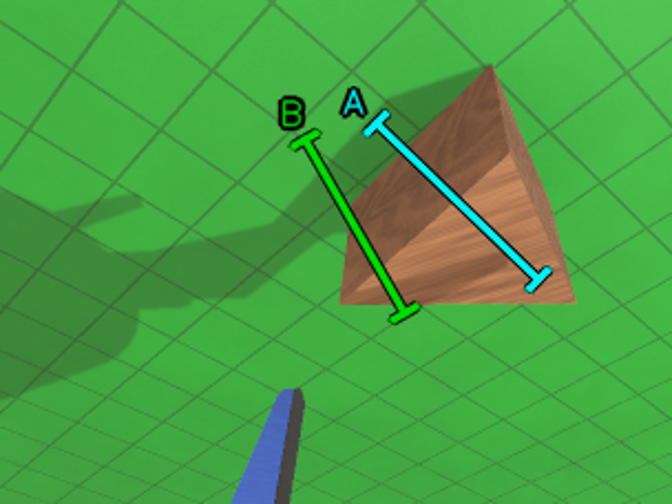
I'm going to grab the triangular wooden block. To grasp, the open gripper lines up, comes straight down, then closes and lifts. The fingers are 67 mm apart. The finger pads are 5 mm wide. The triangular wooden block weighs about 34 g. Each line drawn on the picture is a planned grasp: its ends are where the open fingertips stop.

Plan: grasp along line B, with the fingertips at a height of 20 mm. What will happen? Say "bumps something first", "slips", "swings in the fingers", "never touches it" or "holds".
holds
